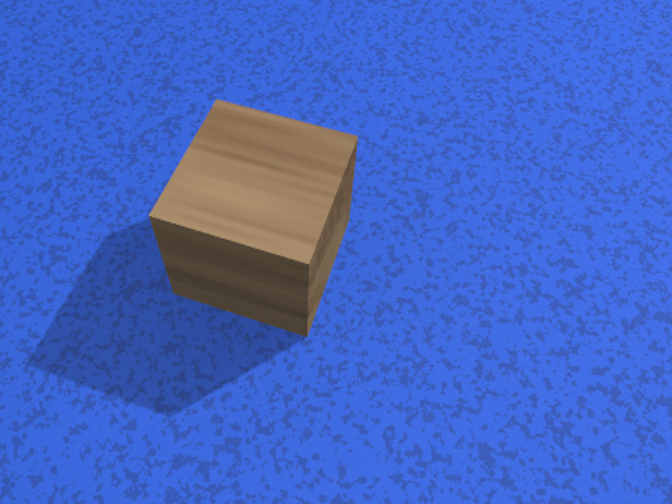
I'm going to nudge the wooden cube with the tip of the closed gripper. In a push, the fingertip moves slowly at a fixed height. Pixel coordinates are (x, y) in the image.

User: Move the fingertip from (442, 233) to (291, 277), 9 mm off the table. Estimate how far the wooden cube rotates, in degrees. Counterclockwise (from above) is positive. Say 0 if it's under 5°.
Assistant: -22
